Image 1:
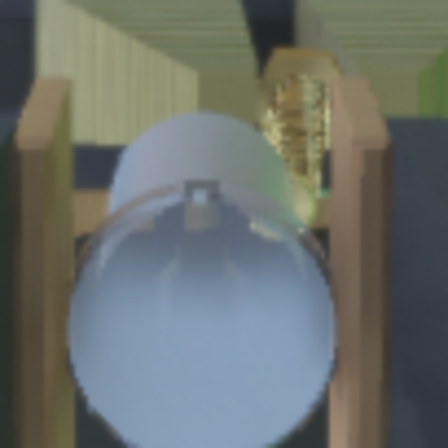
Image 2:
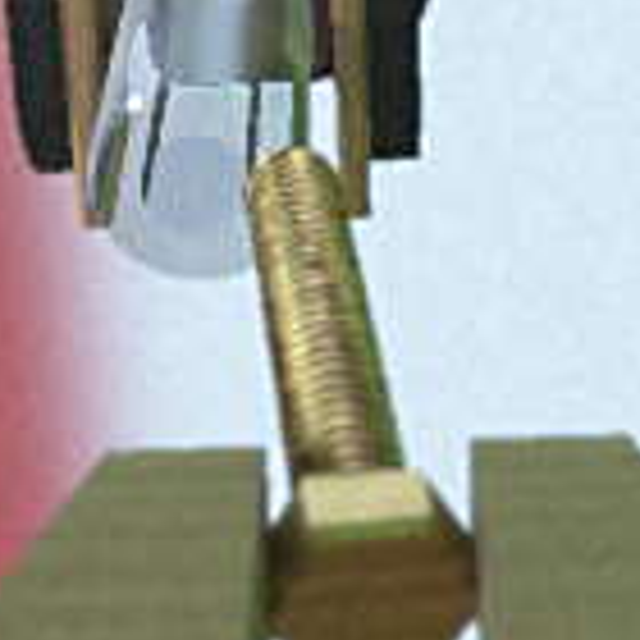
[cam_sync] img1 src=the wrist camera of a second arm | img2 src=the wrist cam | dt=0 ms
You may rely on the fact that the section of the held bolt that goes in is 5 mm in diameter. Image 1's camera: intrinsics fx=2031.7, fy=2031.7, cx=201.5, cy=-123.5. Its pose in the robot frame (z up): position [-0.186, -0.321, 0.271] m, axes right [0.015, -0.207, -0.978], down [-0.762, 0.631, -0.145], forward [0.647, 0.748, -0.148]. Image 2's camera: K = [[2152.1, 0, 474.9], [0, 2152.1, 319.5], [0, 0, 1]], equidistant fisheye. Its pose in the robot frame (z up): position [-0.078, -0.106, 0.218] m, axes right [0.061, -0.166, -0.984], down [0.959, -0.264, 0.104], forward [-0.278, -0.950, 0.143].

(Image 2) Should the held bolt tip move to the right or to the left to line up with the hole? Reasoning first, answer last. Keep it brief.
Leading end at (293, 187), hole at (197, 187)
Gap along the axis ≈ 2.9 mm
Pushed straight in, it lands at (293, 162)
Its miss has a component of 94.1 px to the right
Scale that way ≈ 19.08 px/mm
Offset = 94.1 / 19.08 = 4.9 mm
=> left

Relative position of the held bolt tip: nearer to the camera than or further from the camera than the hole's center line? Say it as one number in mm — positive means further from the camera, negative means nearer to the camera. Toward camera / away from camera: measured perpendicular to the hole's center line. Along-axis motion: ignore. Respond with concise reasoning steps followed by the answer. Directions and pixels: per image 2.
Leading end at (293, 187), hole at (197, 187)
Gap along the axis ≈ 2.9 mm
Pushed straight in, it lands at (293, 162)
Its miss has a component of 31.9 px nearer to the camera
Scale that way ≈ 17.13 px/mm
Offset = 31.9 / 17.13 = 1.9 mm
=> -1.9

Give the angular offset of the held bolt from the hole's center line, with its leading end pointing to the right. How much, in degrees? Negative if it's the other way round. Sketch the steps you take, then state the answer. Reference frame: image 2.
Leading end at (293, 187)
30 mm back along its center line: (358, 530)
If it were straight, that would be at (284, 533)
The difference has a component of 74.0 px to the right
At about 25.6 px/mm, that's 74.0 / 25.6 = 2.9 mm
Its tail end leans asin(2.9 / 30) = 6° that way, so its leading end points to the left
=> -6
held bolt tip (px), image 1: (278, 206)
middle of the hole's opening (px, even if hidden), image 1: (202, 199)
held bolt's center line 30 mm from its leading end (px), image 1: (300, 107)
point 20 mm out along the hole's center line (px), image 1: (202, 129)
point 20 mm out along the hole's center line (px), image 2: (174, 389)
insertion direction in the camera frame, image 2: [-0.06, -0.50, 0.86]
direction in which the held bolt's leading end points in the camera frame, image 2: [-0.16, -0.50, 0.85]
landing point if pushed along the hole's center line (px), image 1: (280, 218)
